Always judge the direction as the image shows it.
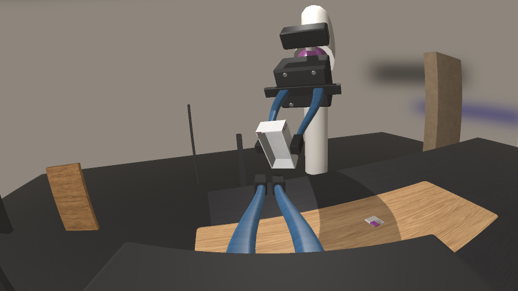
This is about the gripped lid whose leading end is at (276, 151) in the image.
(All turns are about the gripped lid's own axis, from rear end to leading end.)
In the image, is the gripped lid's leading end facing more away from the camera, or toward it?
Toward
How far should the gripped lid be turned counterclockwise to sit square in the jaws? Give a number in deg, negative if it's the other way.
-4
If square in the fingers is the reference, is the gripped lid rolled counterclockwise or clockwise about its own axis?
Counterclockwise
